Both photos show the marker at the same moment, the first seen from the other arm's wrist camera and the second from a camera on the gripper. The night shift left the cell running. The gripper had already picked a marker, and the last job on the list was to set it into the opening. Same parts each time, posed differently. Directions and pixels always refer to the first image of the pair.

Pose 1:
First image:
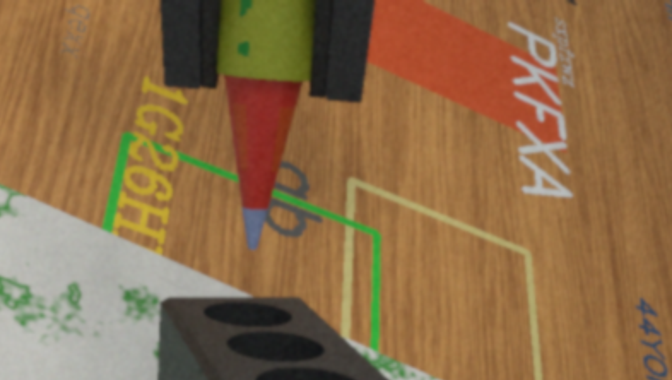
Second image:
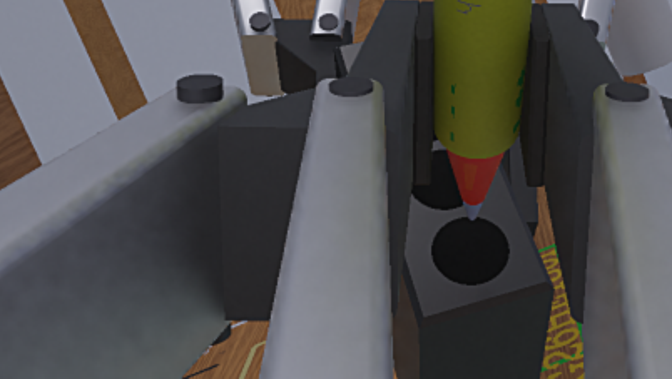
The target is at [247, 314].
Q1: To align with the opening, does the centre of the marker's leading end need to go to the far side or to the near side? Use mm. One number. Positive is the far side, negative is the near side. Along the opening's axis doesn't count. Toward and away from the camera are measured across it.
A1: 0.0
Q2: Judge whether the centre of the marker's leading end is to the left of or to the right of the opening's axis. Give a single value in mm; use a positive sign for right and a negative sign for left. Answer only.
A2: 0.0
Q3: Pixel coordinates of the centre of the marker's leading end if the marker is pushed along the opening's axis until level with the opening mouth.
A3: [247, 314]

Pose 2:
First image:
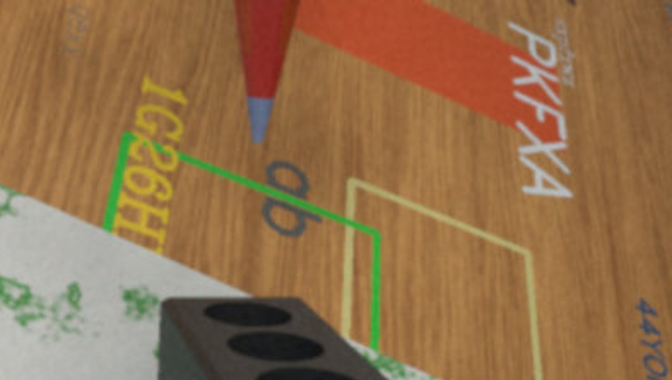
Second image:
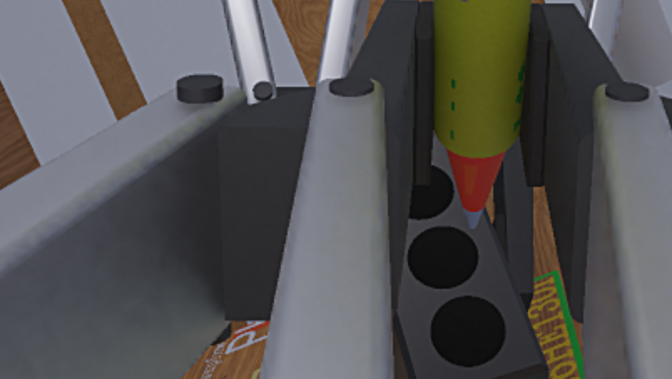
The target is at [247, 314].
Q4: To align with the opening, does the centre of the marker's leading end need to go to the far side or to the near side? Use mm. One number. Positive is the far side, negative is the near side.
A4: 4.8
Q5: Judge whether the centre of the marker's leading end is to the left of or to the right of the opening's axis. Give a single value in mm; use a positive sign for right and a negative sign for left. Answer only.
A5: -0.3
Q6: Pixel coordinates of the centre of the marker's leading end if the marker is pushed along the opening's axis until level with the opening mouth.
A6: [245, 322]

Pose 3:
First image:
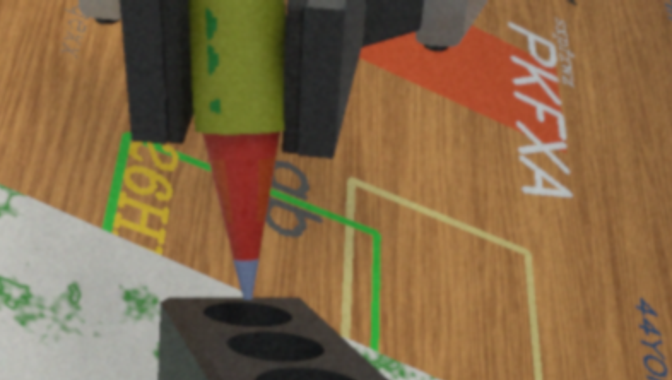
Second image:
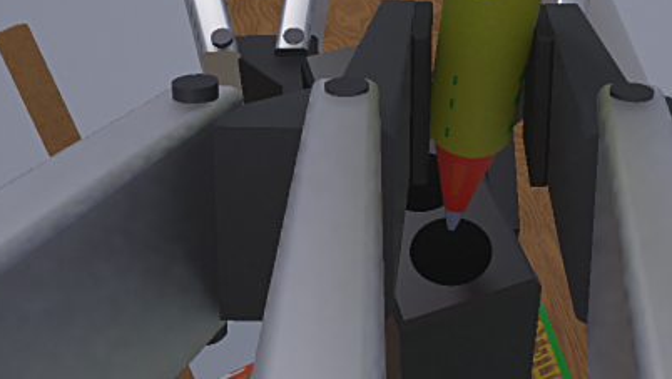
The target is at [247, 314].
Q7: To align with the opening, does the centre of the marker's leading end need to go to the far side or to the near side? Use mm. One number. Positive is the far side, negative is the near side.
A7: 2.3
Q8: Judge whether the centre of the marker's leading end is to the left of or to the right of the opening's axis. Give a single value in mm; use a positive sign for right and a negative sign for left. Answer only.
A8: -0.2
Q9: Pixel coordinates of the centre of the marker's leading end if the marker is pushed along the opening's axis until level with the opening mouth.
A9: [246, 318]

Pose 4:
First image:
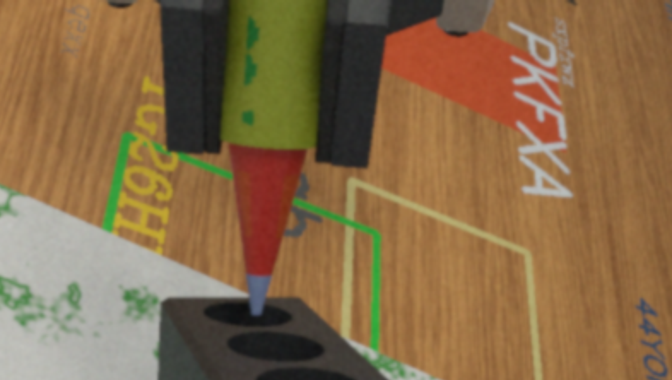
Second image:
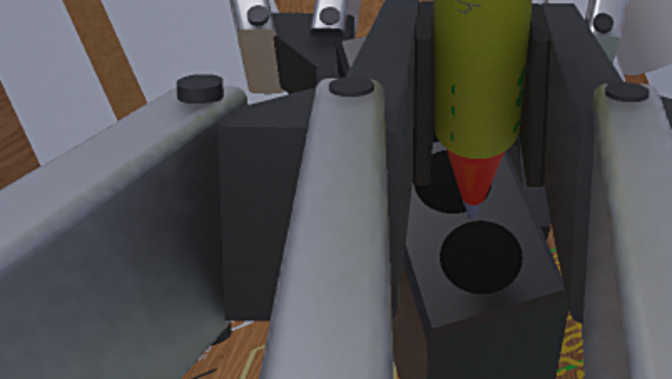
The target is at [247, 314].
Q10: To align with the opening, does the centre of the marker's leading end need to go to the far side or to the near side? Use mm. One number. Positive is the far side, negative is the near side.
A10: 6.4
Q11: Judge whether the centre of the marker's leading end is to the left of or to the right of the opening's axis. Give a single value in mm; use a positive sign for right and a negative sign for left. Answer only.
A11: 1.2
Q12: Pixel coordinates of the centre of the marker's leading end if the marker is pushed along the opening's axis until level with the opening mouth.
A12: [255, 326]
